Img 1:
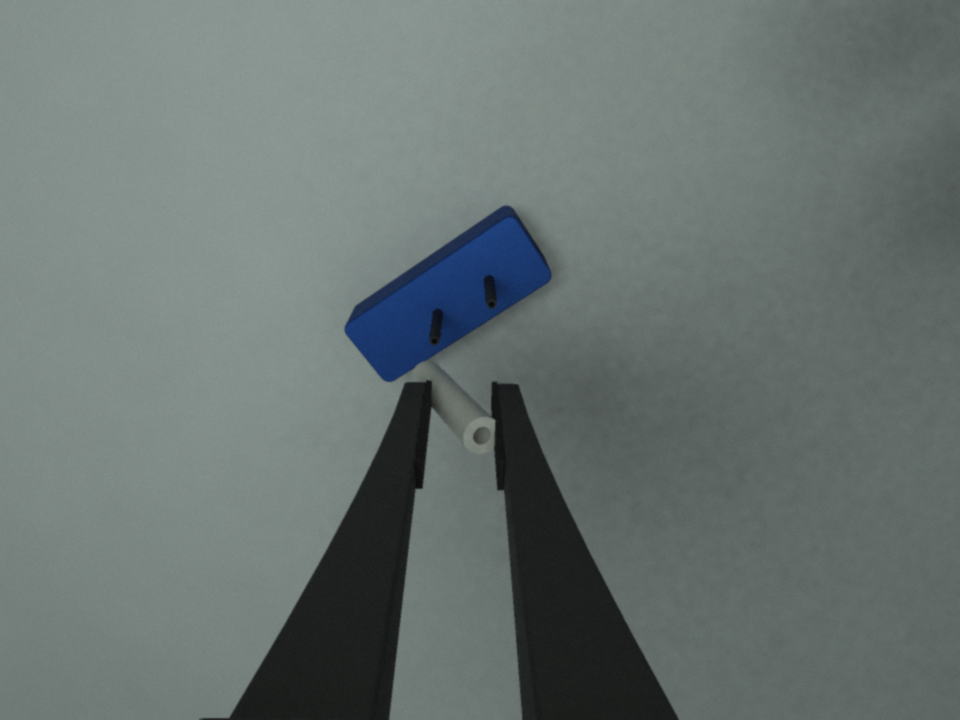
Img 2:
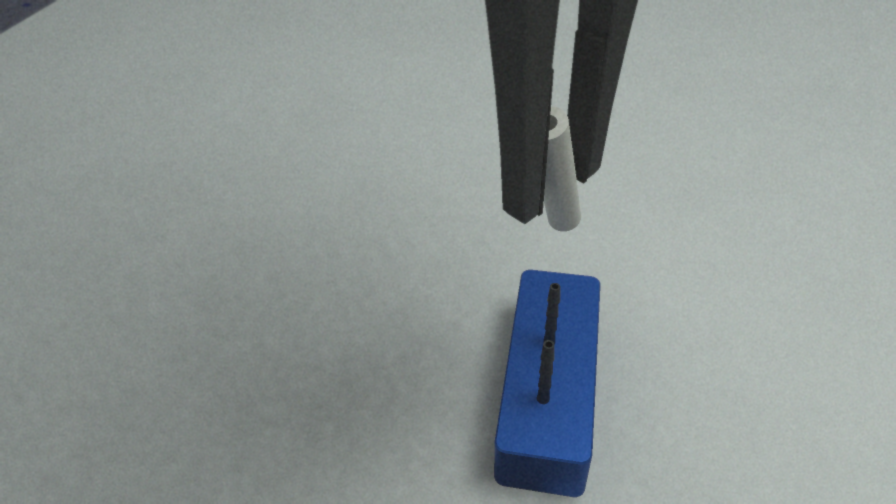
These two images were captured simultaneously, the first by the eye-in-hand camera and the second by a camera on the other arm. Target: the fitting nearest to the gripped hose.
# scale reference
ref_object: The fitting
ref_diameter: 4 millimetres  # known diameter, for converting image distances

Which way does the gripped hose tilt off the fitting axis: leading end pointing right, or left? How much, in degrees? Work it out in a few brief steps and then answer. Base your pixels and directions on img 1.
Leading end at [426, 375]
30 mm back along its center line: [462, 414]
If it were straight, that would be at [419, 426]
The difference has a component of 41.4 px right
At about 4.09 px/mm, that's 41.4 / 4.09 = 10.1 mm
Its back end leans asin(10.1 / 30) = 20° that way, so its leading end points left
Final answer: 20° left
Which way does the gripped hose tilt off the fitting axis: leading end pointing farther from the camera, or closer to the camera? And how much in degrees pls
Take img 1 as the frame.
7° farther
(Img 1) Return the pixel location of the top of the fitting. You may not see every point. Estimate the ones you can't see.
[434, 341]
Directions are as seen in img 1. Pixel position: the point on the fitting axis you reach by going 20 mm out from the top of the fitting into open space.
[431, 365]
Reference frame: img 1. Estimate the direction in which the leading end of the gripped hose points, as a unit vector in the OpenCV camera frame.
[-0.36, -0.30, 0.88]
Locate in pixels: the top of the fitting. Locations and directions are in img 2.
[555, 286]
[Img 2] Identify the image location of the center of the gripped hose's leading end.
[564, 217]
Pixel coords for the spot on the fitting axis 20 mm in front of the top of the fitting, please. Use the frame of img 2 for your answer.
[560, 238]
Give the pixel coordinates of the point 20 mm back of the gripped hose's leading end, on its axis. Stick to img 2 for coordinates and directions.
[557, 178]
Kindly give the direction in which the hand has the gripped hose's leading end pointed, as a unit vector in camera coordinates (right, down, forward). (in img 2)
[0.23, 0.45, 0.86]
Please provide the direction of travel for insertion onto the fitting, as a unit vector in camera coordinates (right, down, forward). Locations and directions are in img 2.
[0.04, 0.71, 0.70]
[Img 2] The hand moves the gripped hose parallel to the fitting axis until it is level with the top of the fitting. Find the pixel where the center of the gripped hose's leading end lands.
[557, 284]
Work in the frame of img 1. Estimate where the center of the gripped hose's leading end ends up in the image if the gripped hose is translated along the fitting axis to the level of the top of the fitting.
[431, 341]
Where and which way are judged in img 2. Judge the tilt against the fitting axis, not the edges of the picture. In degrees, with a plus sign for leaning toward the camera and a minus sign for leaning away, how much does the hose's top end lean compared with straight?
+20°
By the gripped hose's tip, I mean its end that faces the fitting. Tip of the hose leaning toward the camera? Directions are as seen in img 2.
No
